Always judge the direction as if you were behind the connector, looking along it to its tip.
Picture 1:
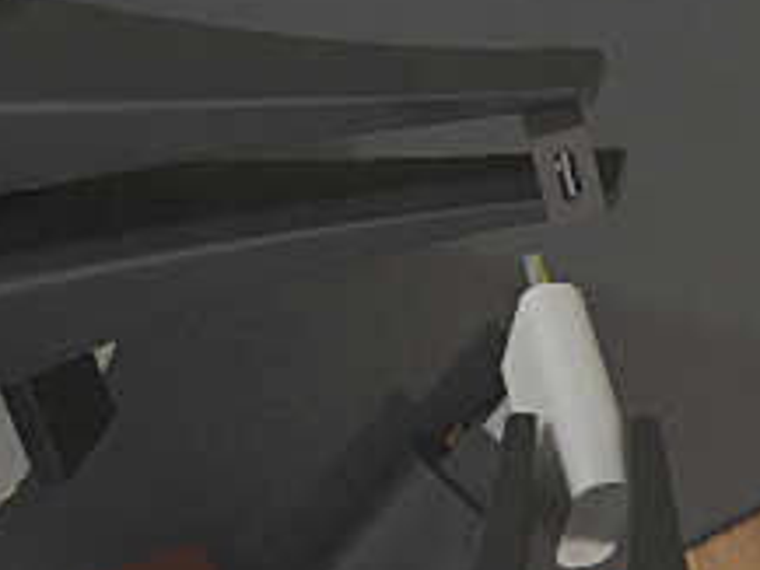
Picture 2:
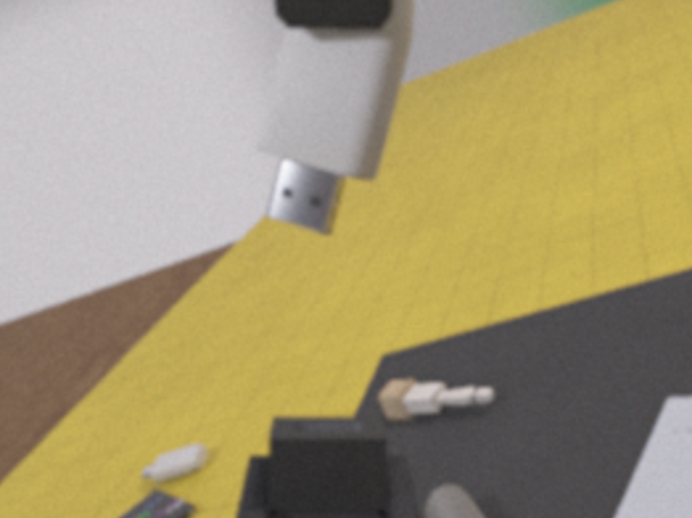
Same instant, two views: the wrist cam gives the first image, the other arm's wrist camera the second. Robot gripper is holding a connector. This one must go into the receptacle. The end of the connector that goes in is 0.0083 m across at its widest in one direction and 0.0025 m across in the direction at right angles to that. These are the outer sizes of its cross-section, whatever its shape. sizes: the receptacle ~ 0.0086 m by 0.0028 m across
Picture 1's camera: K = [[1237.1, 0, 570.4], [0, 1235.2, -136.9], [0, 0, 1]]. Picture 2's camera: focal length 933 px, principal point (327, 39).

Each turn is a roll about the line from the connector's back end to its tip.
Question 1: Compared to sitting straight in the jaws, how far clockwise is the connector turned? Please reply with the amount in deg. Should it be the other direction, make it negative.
12
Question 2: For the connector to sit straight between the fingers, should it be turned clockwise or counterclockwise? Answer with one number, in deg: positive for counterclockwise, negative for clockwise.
12
